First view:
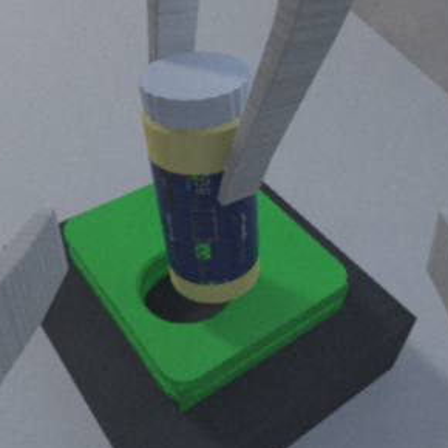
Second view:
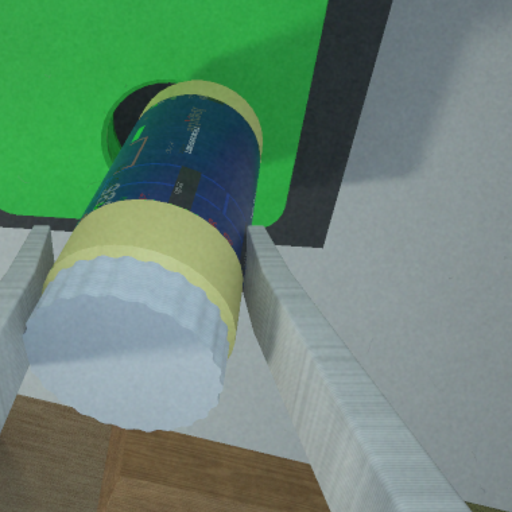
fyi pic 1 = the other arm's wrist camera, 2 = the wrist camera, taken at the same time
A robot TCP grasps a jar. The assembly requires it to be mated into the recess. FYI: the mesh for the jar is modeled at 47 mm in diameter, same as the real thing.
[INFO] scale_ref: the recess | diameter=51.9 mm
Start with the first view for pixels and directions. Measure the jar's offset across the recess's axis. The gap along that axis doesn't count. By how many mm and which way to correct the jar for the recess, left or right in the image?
15.8 mm left
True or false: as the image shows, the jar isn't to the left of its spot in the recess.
True
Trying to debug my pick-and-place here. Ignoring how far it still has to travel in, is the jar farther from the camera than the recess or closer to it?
Closer
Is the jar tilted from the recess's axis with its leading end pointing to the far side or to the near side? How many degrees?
6.1° to the near side
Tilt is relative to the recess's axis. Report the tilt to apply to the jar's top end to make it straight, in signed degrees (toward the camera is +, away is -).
+6.1°
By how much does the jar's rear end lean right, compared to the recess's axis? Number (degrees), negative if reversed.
-4.2
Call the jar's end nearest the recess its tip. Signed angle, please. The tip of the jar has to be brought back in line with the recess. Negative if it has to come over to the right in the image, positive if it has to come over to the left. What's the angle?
4.2°
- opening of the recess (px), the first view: (186, 283)
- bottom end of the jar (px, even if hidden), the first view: (215, 272)
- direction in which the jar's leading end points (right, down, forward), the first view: [0.03, 0.74, 0.67]
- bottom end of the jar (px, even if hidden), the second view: (199, 140)
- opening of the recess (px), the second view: (167, 146)
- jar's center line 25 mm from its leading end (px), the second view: (187, 173)
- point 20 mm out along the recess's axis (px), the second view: (163, 170)
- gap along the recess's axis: 14.6 mm
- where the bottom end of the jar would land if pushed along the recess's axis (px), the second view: (200, 123)
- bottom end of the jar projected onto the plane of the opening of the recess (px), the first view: (215, 289)
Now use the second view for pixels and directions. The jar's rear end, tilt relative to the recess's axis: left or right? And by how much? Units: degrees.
7.3° left
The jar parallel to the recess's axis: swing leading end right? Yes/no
no
